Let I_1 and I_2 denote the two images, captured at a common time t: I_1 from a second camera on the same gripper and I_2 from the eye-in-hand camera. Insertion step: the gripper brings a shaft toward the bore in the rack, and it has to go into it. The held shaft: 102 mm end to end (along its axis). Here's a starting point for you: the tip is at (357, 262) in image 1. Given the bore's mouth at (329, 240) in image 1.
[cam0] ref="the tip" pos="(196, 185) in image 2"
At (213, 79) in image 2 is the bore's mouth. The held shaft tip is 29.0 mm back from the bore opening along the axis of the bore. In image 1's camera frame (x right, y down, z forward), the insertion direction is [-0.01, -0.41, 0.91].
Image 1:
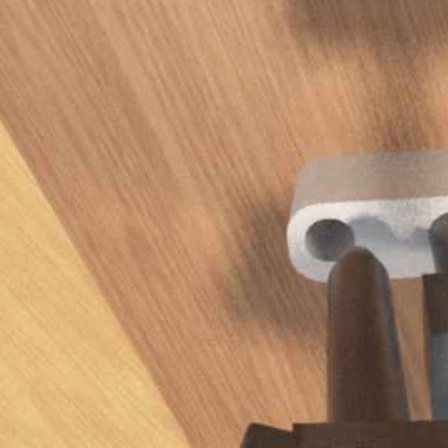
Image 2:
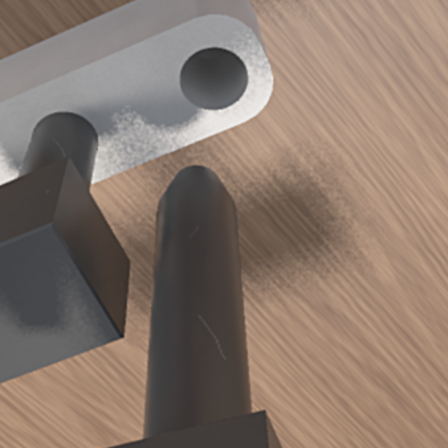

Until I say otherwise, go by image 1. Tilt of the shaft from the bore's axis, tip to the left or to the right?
left
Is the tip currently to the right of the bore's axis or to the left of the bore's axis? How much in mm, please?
9 mm right
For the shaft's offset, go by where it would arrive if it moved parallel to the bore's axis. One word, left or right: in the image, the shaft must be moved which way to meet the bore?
left
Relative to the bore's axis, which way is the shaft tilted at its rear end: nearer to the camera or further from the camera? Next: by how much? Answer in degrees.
4 degrees nearer
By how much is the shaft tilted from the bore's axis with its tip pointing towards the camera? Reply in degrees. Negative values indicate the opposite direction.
-4
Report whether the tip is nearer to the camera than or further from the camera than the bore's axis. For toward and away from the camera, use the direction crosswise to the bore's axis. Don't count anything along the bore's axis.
nearer
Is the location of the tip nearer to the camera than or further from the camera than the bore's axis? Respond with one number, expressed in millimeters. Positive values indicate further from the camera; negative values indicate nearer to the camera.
-11
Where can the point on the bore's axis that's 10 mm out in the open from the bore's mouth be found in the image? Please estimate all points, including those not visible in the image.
(328, 257)
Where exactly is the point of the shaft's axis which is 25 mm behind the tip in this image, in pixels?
(360, 313)
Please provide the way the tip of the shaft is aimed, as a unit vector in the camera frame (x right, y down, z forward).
[-0.05, -0.35, 0.94]
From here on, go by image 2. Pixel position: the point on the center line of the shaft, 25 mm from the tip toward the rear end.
(197, 258)
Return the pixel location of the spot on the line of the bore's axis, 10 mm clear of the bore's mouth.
(215, 95)
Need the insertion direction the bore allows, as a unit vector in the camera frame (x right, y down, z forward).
[-0.01, -0.41, 0.91]
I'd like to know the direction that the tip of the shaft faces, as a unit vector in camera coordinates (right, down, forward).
[0.01, -0.47, 0.88]
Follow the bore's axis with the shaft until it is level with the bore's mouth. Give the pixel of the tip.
(193, 127)
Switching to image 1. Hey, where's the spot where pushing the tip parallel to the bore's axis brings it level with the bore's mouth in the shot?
(357, 212)
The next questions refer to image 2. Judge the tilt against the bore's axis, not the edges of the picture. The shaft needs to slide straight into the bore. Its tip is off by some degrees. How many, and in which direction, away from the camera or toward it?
4 degrees, toward the camera.
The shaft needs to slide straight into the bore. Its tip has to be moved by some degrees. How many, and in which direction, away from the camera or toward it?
4 degrees, away from the camera.
